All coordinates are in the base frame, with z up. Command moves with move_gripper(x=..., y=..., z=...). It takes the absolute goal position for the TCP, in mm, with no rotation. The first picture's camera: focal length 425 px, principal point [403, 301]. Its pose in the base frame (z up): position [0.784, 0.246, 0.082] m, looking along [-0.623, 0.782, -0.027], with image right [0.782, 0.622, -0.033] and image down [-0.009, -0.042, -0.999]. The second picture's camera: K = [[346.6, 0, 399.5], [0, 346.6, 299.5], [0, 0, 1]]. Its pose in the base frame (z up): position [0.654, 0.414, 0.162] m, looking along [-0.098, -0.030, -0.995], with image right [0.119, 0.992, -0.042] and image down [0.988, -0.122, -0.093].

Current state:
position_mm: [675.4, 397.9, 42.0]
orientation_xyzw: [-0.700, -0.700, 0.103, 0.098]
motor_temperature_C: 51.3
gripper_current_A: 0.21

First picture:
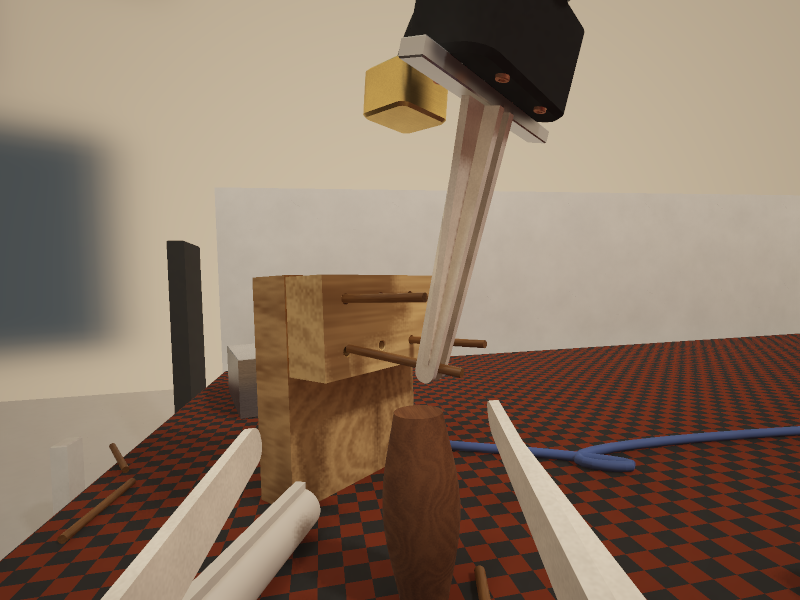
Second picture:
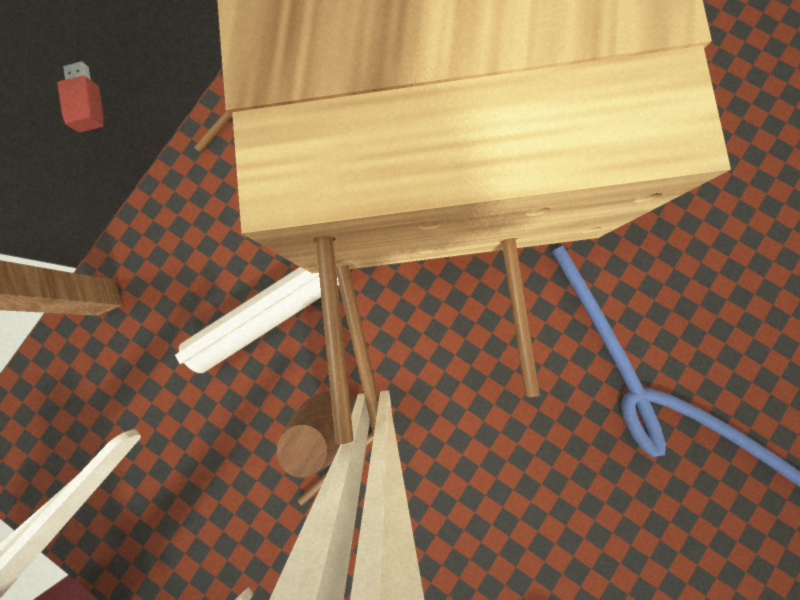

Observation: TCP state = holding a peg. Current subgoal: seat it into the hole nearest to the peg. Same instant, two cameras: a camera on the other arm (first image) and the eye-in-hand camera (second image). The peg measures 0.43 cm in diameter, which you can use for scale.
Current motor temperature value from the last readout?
51.3 C
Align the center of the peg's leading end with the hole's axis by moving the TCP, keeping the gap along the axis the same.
move_gripper(x=675.4, y=398.9, z=40.1)
